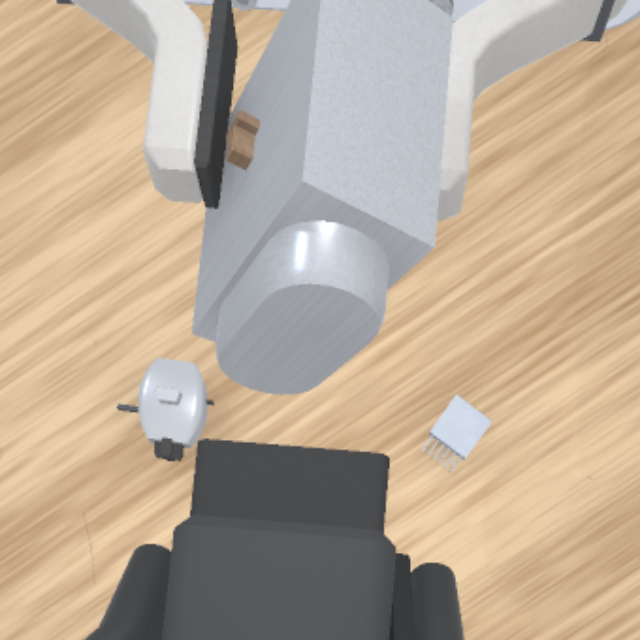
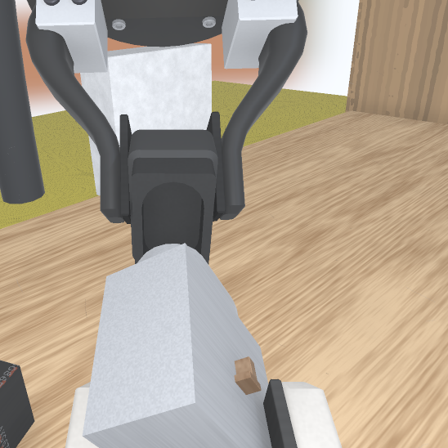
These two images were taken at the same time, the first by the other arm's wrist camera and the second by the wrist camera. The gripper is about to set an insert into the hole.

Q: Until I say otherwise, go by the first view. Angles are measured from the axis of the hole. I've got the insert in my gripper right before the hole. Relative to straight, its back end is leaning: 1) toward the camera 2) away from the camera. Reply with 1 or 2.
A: 2
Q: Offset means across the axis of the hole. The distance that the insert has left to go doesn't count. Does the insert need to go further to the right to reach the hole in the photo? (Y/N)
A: Y
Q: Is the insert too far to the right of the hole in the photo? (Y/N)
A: N
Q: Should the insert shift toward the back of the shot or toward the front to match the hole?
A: Toward the front
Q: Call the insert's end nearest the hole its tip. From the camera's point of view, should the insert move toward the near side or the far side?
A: Toward the near side.
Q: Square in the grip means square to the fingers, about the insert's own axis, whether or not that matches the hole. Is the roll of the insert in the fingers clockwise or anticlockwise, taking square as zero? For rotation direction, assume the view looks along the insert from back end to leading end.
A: Anticlockwise
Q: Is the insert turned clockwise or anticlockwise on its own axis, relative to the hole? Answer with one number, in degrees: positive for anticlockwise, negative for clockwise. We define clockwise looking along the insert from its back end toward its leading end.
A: +30
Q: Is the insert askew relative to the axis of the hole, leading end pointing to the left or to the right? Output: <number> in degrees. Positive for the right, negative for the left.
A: 0
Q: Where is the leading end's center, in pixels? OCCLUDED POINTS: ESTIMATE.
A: (294, 346)
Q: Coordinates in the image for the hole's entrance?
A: (302, 498)
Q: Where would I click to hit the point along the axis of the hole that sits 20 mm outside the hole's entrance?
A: (316, 347)
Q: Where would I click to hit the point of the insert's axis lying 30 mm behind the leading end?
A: (314, 137)
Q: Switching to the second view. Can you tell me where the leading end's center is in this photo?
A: (187, 288)
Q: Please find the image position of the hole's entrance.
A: (172, 232)
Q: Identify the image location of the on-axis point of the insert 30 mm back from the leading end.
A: (196, 424)
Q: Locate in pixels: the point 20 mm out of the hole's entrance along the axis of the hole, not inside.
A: (174, 286)
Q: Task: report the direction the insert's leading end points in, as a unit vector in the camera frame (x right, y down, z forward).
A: [0.00, -0.59, 0.81]
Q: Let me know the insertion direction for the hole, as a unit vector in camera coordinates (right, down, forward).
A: [0.00, -0.55, 0.83]
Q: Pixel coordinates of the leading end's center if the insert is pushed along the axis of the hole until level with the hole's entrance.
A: (183, 233)
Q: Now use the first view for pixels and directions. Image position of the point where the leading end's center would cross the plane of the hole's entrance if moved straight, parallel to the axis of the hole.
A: (279, 497)
